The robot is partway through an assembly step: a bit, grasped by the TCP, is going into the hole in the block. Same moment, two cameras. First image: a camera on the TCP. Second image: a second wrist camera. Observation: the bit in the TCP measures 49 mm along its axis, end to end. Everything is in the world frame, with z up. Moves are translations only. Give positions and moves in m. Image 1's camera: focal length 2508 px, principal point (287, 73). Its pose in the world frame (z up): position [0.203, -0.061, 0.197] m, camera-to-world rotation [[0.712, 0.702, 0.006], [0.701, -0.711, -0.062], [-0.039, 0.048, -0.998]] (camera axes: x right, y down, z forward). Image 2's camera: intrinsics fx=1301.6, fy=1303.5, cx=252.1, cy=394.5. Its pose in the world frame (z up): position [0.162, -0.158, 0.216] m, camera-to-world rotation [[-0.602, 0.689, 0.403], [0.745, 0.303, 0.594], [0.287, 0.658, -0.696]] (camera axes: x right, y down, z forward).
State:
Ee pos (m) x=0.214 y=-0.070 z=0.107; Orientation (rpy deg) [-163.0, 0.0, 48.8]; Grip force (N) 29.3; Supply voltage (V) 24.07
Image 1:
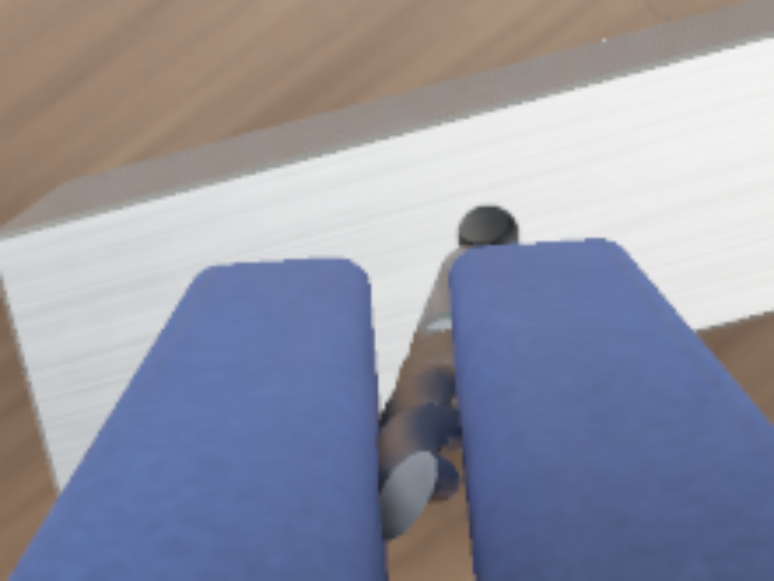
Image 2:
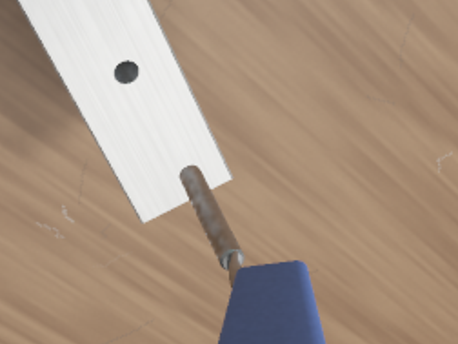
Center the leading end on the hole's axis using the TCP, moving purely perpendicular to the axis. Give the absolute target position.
x=0.217 y=-0.070 z=0.107

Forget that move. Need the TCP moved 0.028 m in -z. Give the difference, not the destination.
x=0.000 y=0.000 z=-0.028

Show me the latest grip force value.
29.3 N
